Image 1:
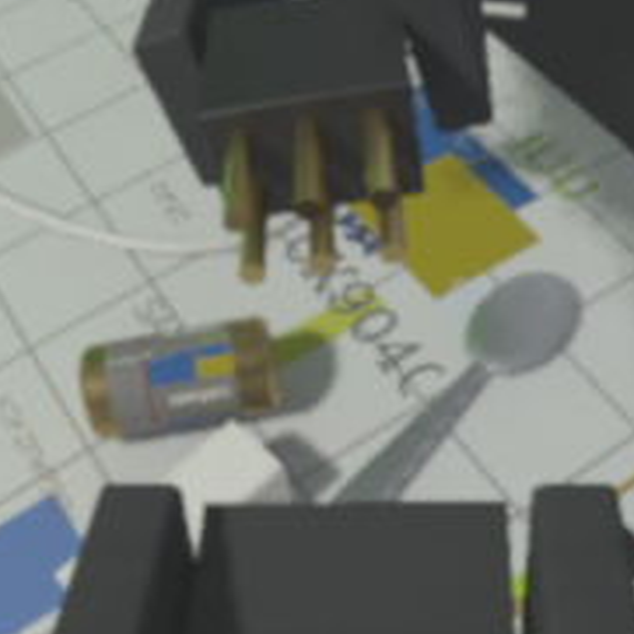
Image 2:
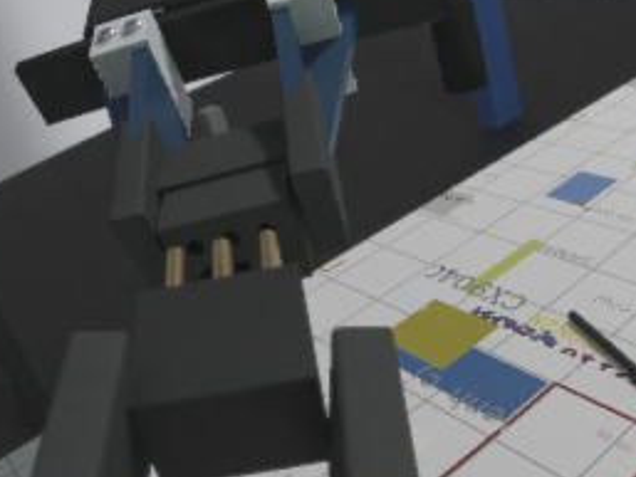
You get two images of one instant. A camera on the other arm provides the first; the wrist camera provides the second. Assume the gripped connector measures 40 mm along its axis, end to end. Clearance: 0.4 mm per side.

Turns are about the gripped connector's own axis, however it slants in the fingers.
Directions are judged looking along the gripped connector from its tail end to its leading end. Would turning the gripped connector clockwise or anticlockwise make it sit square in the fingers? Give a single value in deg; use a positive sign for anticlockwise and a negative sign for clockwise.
-8

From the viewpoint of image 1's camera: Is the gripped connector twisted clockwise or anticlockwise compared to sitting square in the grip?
Clockwise

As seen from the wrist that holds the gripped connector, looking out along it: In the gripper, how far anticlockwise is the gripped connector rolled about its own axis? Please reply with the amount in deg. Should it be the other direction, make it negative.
8
